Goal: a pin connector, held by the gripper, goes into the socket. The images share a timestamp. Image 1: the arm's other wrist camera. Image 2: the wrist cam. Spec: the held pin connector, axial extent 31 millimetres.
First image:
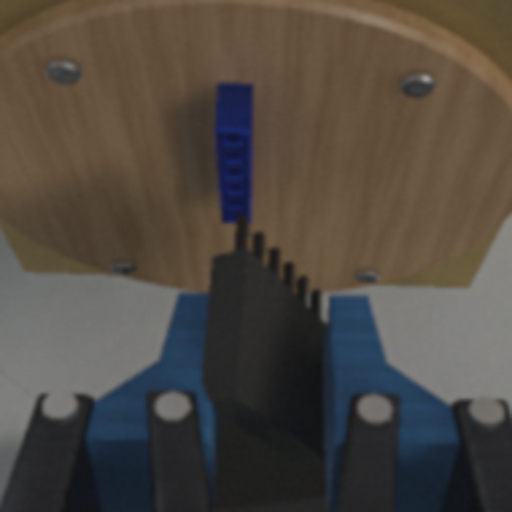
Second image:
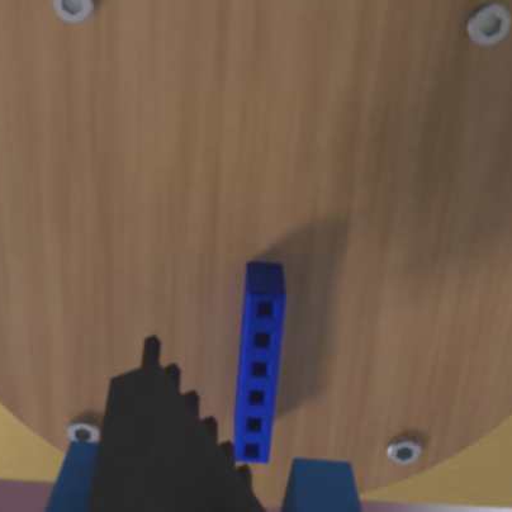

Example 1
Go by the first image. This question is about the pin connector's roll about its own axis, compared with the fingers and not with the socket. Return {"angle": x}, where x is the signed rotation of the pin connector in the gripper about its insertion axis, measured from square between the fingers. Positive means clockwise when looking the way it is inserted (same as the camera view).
{"angle": -30}
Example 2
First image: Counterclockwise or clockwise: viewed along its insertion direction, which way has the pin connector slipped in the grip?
It has slipped counterclockwise in the grip.
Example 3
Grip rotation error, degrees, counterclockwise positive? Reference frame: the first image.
+30°
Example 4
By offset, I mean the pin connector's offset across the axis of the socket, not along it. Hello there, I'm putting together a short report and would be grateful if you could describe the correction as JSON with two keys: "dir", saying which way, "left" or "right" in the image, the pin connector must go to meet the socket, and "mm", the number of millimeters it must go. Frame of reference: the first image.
{"dir": "left", "mm": 8.3}
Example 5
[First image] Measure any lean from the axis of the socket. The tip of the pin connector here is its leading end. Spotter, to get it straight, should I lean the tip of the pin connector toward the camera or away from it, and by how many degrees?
Toward the camera, 5°
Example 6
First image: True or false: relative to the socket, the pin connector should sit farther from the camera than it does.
False
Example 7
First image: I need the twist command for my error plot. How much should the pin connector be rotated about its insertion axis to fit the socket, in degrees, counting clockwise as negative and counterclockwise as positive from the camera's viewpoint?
-30°
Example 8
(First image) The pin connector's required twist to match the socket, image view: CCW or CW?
CW
